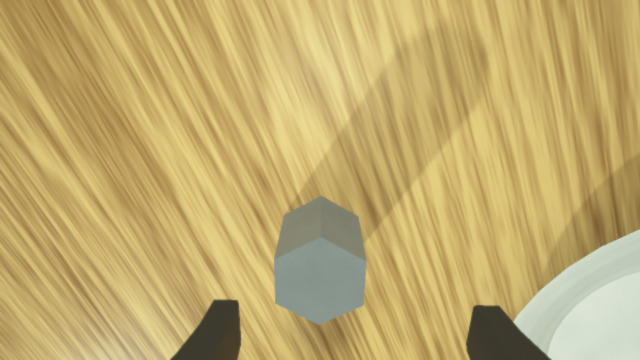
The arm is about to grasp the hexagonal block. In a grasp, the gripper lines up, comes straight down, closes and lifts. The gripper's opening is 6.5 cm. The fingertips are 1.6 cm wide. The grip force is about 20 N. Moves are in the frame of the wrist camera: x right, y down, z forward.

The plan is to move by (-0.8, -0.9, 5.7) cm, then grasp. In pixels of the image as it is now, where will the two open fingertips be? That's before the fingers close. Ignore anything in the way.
(249, 252) and (400, 255)

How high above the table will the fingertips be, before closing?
1.3 cm

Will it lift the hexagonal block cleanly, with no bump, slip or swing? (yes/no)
yes

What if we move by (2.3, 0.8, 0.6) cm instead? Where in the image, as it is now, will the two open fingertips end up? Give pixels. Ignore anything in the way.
(320, 341) and (538, 345)

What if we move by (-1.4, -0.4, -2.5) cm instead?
(151, 347) and (451, 353)
